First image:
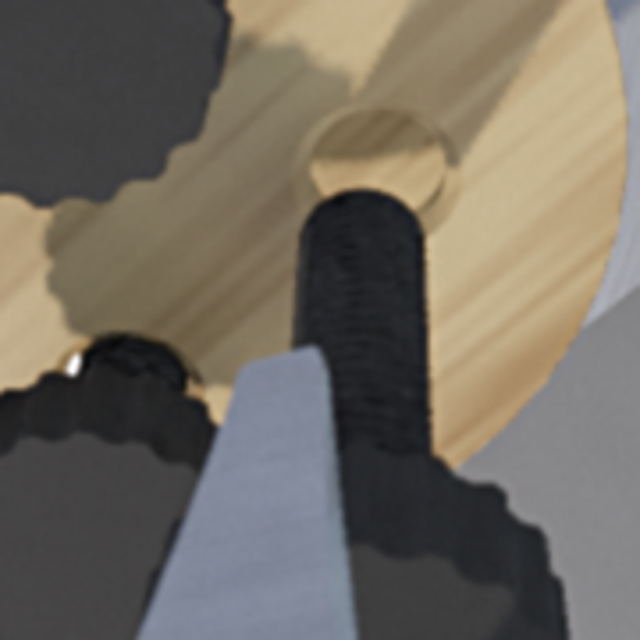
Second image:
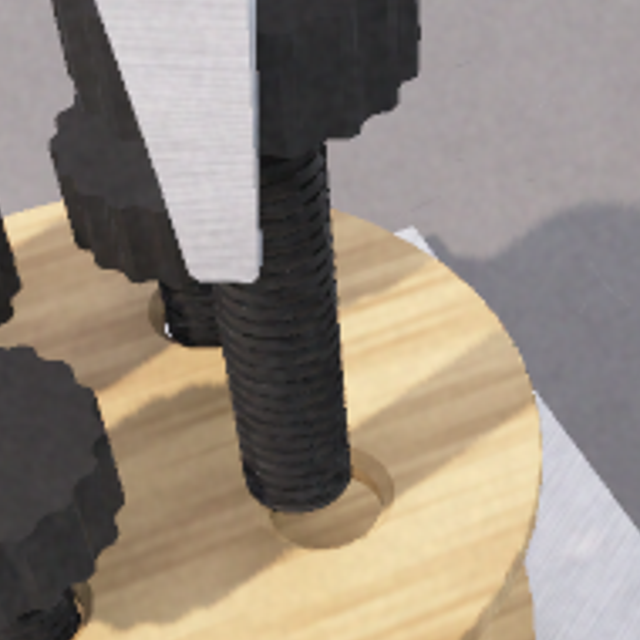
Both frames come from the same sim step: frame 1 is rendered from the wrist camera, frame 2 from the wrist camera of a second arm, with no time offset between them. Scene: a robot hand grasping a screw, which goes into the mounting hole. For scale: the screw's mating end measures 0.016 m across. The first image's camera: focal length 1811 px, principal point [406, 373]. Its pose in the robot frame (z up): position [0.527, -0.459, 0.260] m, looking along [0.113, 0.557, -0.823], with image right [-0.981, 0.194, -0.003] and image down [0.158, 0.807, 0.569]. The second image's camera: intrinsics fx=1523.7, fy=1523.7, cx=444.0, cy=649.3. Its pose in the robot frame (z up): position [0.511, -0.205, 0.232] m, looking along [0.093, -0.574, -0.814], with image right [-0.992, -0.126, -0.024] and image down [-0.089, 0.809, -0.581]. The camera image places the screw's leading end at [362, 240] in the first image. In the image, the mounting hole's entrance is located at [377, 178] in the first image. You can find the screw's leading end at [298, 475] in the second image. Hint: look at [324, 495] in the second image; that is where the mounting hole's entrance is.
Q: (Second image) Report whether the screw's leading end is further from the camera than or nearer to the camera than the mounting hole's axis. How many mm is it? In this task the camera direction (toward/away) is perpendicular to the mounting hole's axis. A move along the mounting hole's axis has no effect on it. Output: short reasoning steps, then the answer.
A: The second image: tip at [298, 475], mounting hole at [324, 495]
The first image: tip at [362, 240], mounting hole at [377, 178]
Let g be the gap along the axis, d the offset away from the second image's camera, and s the offset to the right in the second image
s ≈ -3.4 mm
In the second image it looks 3.4 mm out along the axis: 0.66 g + 0.75 d + 0.01 s = 3.4
In the first image it looks 7.6 mm out along the axis: 0.48 g - 0.76 d - 0.44 s = 7.6
Solving: g = 8.3 mm, d = -2.8 mm
Answer: nearer, 2.8 mm
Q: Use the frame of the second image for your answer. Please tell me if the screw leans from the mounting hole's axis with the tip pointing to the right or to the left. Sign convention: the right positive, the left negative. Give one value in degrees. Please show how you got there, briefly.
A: Tip at [298, 475]
50 mm back along its center line: [262, 190]
If it were straight, that would be at [255, 191]
The difference has a component of 7.4 px to the right
At about 8.45 px/mm, that's 7.4 / 8.45 = 0.9 mm
Its tail end leans asin(0.9 / 50) = 1° that way, so its tip points to the left
Answer: -1
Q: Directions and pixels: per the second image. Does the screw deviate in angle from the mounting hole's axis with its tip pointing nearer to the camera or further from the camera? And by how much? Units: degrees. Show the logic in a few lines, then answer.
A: If it were straight, the screw would be seen about 43° from end-on
It's seen about 43° from end-on
Its tail end leans 43 - 43 = 0°
Answer: 0 degrees
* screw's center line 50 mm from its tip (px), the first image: [358, 490]
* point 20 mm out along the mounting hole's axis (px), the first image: [374, 261]
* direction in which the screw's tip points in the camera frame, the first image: [-0.01, -0.56, 0.83]
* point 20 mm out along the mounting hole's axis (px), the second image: [311, 401]
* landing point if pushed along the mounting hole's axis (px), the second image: [303, 512]
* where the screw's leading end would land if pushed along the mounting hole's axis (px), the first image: [364, 207]
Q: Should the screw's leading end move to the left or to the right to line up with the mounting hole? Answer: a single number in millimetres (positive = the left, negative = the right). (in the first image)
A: -1.5
